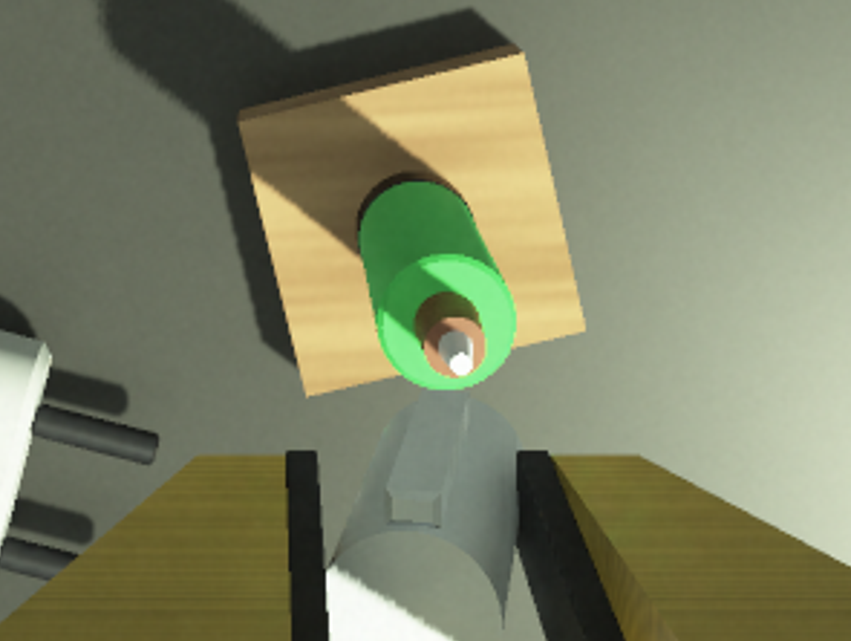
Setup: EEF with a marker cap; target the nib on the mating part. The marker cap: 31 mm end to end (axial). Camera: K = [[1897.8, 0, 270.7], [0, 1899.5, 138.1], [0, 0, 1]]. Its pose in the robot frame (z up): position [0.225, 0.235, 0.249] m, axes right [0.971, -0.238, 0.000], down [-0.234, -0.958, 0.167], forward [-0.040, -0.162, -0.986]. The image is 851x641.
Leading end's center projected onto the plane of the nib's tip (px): [422, 365]
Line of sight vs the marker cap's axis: 20°
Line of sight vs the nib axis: 17°
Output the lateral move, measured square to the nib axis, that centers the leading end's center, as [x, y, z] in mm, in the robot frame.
[3.6, -0.8, 0.0]
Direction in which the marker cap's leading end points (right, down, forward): [0.18, -0.16, 0.97]
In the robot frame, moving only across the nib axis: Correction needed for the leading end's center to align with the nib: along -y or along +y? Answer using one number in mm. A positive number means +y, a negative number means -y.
-0.8
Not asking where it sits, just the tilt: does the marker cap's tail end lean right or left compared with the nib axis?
Left
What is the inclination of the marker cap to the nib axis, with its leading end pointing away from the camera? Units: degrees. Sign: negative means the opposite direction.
3
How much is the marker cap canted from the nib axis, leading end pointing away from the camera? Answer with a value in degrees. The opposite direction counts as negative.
3
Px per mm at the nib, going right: 10.4
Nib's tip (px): [461, 364]
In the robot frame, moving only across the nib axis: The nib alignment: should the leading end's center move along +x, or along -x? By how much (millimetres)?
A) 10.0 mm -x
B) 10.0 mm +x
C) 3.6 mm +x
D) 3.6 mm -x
C
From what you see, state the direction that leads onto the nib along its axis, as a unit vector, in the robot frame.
[0.00, 0.00, -1.00]
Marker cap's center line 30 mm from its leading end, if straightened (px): [493, 618]
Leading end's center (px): [450, 465]
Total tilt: 11°
